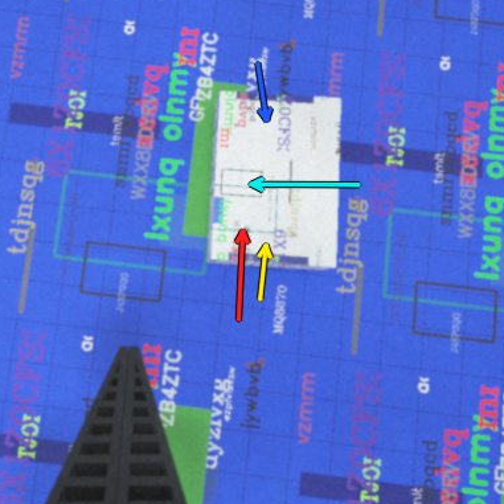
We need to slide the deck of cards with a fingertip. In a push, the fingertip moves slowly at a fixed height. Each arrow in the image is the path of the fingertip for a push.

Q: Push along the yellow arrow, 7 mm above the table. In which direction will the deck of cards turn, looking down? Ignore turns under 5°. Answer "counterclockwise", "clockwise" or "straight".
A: straight
